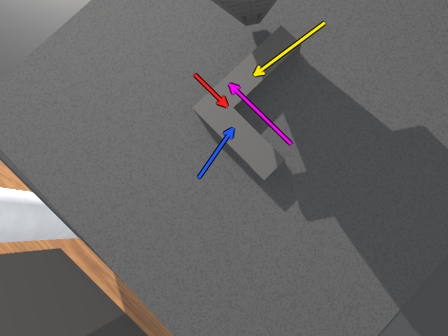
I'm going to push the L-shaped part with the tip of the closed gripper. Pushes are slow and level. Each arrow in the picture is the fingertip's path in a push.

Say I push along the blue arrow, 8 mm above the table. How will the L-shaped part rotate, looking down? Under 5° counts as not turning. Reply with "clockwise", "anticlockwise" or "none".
none
